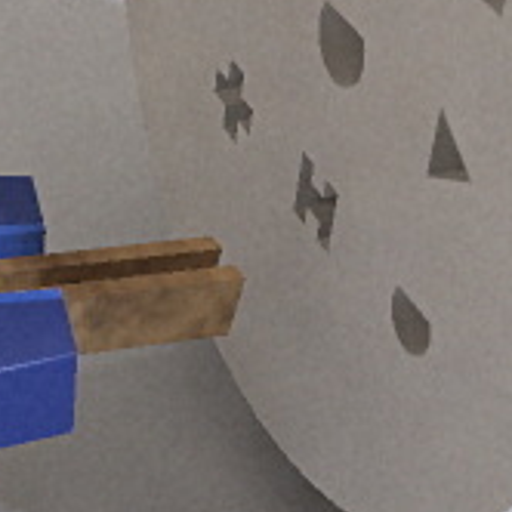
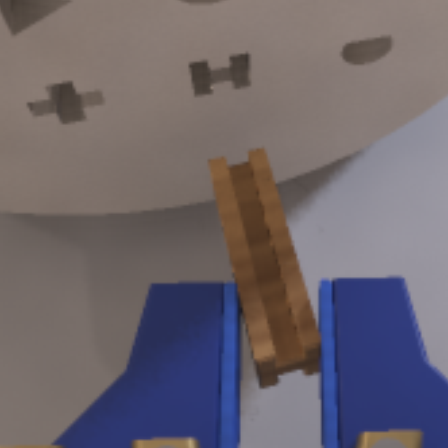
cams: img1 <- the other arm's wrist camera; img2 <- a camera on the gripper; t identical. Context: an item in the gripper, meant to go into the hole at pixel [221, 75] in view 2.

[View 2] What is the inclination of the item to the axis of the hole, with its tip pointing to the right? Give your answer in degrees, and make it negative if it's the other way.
-2
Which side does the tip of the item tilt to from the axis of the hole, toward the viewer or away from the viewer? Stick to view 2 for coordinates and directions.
Away
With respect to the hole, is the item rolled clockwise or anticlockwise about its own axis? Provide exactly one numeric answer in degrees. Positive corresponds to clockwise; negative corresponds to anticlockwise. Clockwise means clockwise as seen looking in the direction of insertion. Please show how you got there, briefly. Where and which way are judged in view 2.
Across its tip, its midline runs from [210, 175] to [266, 162]
Matched to the hole, that would run from [210, 175] to [266, 162]
So it's rolled about 0°
=> 0
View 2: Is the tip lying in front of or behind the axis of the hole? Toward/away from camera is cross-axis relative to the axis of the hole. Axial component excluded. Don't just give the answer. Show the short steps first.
View 2: tip at [238, 169], hole at [221, 75]
View 1: tip at [222, 285], hole at [315, 202]
Let g be the gap along the axis, d the offset away from view 2's camera, and s the offset to the right in view 2
s ≈ -0.4 mm
In view 2 it looks 13.6 mm out along the axis: 0.82 g + 0.57 d = 13.6
In view 1 it looks 6.9 mm across the axis (down is positive): 0.78 d + 0.62 s = 6.9
Solving: g = 10.2 mm, d = 9.2 mm
=> Behind
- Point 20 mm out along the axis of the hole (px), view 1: [148, 238]
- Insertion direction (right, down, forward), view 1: [0.95, -0.21, 0.24]
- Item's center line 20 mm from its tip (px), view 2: [270, 291]
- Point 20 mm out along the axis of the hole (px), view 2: [248, 201]
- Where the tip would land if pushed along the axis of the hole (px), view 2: [226, 109]
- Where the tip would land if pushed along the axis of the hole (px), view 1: [304, 266]
